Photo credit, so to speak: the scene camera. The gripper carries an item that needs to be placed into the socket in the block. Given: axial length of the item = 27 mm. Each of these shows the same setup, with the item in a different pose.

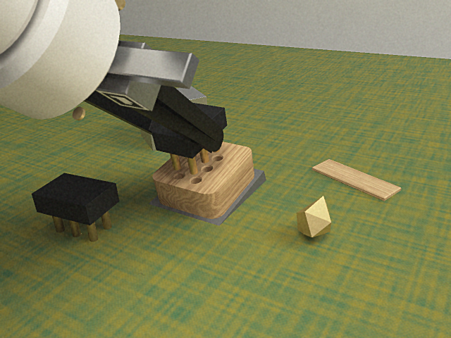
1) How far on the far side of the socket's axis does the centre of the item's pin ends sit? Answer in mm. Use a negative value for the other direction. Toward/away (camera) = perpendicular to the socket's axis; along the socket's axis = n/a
0.0
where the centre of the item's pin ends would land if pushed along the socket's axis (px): [198, 166]
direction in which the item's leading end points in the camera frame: [0.12, 0.81, 0.57]

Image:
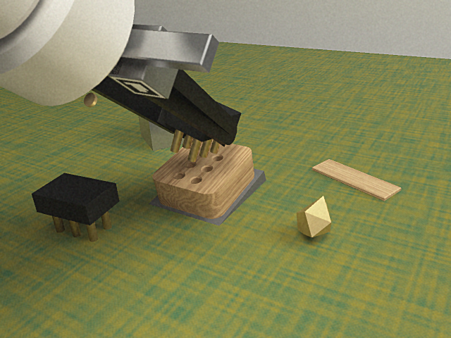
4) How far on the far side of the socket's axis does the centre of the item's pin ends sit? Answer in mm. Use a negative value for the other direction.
-6.0
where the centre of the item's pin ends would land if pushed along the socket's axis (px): [198, 172]
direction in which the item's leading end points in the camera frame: [-0.29, 0.88, 0.38]

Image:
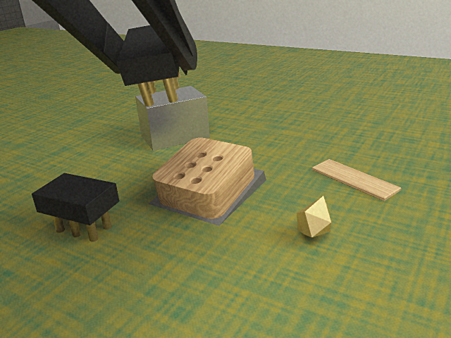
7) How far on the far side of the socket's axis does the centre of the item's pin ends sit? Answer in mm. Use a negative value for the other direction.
-10.9
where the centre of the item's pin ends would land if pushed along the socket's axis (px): [184, 180]
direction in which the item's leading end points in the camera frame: [0.17, 0.76, 0.63]

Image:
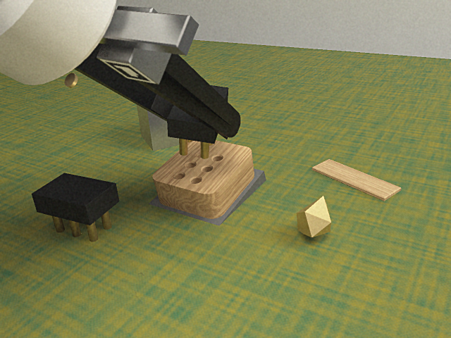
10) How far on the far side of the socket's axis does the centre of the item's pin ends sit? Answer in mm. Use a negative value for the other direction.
-2.5
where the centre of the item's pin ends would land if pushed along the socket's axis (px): [204, 167]
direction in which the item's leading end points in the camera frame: [-0.05, 0.74, 0.67]

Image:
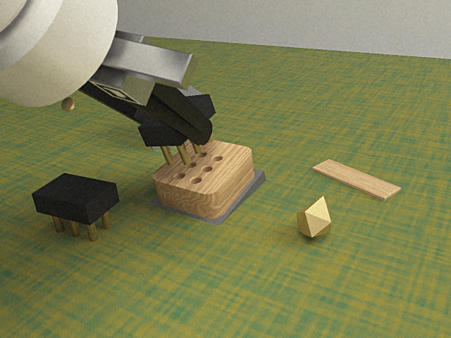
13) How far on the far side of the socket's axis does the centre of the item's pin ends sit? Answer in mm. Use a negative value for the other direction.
-3.0
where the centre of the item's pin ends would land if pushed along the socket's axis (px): [194, 170]
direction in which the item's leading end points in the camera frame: [0.30, 0.83, 0.46]

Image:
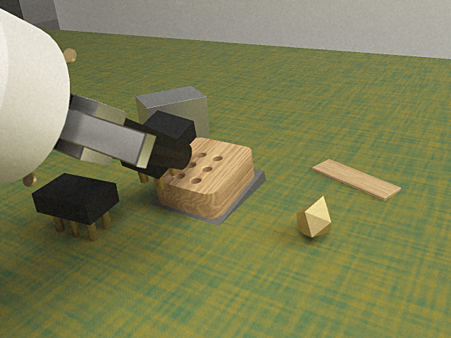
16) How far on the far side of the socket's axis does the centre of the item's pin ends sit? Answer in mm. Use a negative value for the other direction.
-5.4
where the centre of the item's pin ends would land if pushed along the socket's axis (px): [167, 178]
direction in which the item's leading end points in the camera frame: [0.09, 0.71, 0.70]

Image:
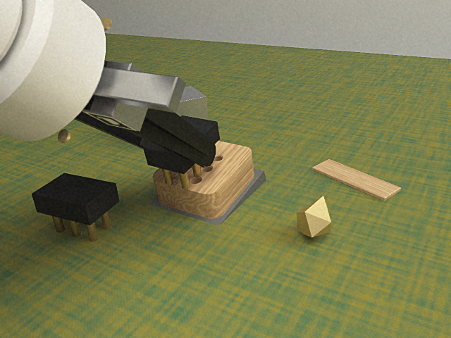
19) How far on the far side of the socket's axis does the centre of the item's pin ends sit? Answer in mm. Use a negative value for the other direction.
-6.2
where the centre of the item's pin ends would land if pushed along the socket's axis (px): [189, 174]
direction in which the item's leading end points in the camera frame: [0.12, 0.81, 0.57]

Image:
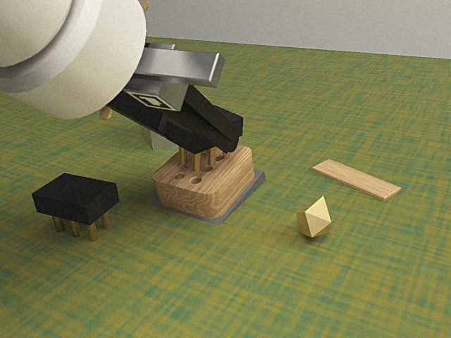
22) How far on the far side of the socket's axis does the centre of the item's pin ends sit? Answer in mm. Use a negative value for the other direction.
+1.4
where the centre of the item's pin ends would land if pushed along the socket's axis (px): [205, 163]
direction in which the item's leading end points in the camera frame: [-0.03, 0.87, 0.50]
